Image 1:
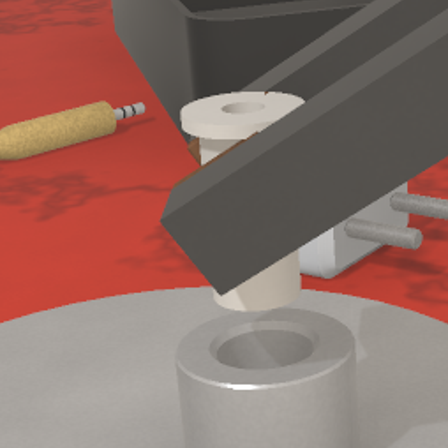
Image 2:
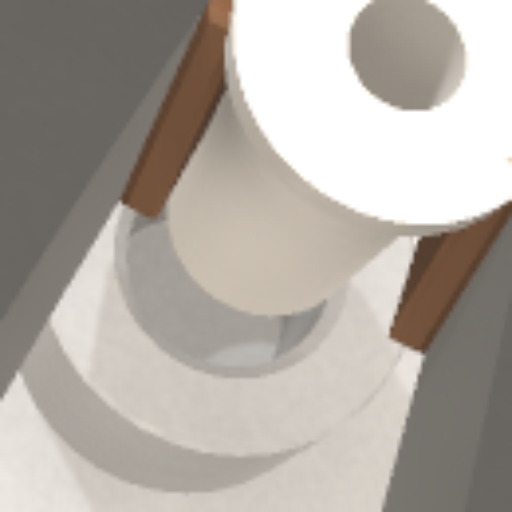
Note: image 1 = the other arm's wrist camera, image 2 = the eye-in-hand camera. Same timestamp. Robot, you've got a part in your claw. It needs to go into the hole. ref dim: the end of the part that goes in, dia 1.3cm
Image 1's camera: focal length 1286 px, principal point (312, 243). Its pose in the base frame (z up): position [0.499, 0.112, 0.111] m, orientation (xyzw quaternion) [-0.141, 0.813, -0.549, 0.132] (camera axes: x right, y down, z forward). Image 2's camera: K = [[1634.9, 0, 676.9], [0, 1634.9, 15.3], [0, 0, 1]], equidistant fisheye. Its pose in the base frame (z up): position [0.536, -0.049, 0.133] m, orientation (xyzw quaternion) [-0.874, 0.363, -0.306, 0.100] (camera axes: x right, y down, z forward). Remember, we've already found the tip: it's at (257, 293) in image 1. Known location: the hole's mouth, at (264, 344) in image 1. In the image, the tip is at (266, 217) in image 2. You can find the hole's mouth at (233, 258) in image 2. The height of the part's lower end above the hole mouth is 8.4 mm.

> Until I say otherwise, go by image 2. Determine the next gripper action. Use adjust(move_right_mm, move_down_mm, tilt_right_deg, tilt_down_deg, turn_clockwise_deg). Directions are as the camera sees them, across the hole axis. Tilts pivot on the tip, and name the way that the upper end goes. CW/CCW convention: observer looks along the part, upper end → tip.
adjust(-0.2, 0.5, 0, 0, 0)

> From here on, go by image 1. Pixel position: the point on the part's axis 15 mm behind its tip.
(250, 197)

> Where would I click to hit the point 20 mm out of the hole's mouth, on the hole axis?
(254, 219)

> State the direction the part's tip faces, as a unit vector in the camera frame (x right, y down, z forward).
[0.05, 0.93, 0.36]

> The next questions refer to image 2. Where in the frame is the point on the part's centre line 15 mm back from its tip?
(331, 140)

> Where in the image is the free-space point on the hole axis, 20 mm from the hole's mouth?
(312, 165)

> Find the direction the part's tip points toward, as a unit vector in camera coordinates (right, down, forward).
[-0.46, 0.39, 0.80]

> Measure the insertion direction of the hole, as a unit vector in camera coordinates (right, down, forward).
[-0.46, 0.40, 0.79]

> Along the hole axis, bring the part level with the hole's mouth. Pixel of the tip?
(236, 252)

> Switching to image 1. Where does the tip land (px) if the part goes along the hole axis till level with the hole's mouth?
(261, 344)
